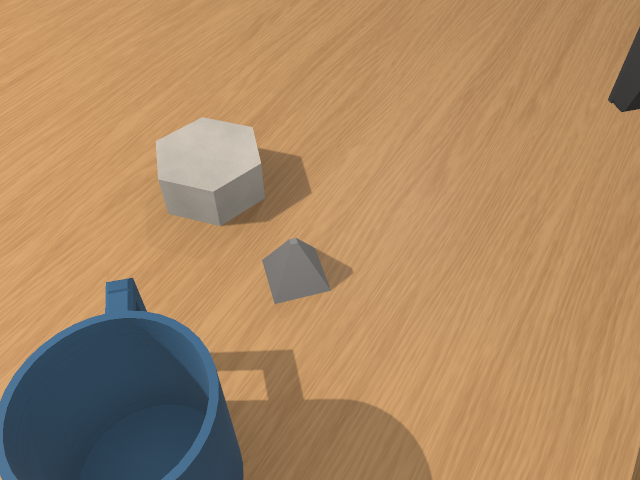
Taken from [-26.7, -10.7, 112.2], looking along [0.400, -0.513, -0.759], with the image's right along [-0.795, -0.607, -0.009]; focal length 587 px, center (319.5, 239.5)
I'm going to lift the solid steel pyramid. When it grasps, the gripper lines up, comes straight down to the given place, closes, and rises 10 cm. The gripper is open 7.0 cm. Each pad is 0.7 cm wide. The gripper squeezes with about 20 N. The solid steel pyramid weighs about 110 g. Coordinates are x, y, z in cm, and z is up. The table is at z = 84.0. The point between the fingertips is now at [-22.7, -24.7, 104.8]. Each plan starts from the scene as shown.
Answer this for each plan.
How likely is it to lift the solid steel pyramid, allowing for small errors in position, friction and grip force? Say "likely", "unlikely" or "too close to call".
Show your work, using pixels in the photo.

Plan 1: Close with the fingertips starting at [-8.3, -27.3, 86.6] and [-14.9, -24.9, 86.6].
Open fingertips: [247, 209] and [310, 288]
Their height above the table: 2.6 cm
Way in: clear.
The fingers overlap it by 0.2 cm from their tips.
They only catch its edge, so the first finger pushes it aside.
Answer: unlikely

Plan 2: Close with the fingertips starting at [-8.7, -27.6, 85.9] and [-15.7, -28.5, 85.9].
Open fingertips: [256, 218] and [358, 262]
Their height above the table: 1.9 cm
Way in: clear.
The fingers overlap it by 0.2 cm from their tips.
They meet a corner or a slope.
That's too steep for friction to hold.
Answer: unlikely
